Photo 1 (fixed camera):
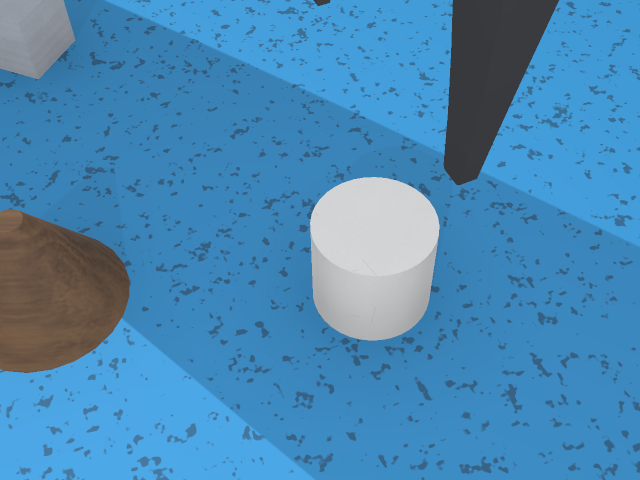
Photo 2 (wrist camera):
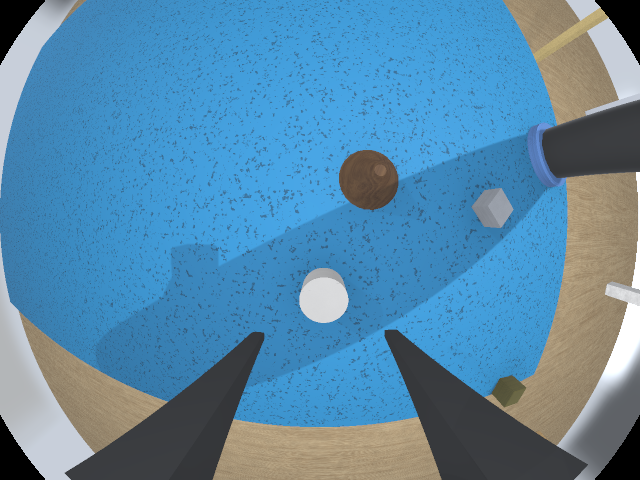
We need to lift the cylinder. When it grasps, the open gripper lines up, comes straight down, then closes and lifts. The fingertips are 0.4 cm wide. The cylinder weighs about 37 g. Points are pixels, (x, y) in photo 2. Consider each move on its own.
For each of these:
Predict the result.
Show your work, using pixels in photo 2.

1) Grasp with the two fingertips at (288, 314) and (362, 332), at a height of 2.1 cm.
Way in: clear.
Between the pads: nothing. They close 0.4 cm to the side of it.
Answer: The fingers miss it, and close on air.

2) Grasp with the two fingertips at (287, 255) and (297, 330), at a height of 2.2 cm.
Way in: clear.
Between the pads: nothing. They close 0.5 cm to the side of it.
Answer: The fingers miss it, and close on air.

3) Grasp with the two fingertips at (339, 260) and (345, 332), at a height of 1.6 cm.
Way in: clear.
The fingers overlap it by 1.9 cm from their tips.
They meet a corner or a slope.
That's too steep for friction to hold.
Answer: It slips out as the fingers close.
